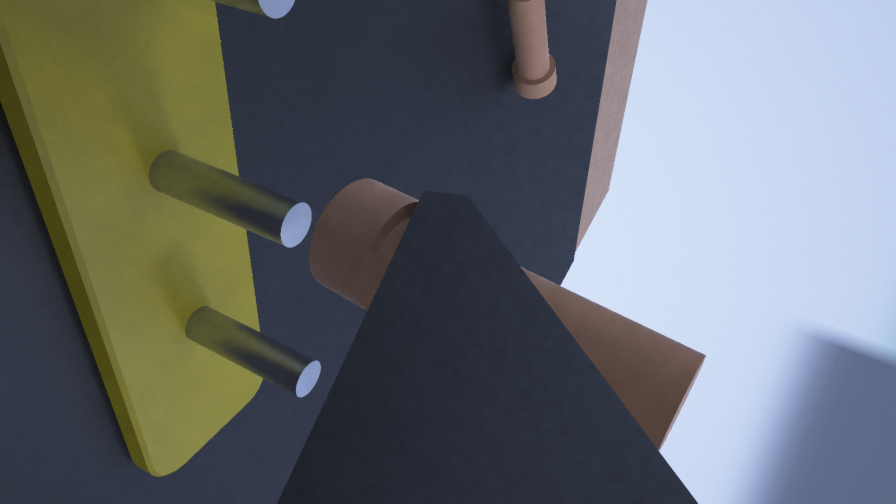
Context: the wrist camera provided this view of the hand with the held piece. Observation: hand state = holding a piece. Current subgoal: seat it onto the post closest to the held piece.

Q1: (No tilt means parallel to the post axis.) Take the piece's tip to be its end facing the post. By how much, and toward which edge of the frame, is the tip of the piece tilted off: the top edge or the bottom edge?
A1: 4° toward the top edge
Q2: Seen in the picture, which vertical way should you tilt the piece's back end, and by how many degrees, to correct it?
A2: Up, 4°
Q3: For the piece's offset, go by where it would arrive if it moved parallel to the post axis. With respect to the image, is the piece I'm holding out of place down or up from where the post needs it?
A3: up
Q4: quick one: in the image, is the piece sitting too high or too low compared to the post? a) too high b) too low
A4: a
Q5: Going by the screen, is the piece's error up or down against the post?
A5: The error is up on the screen.
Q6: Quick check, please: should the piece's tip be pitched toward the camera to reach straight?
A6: Yes
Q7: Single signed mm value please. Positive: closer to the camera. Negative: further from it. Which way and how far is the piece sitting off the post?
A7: 2.1
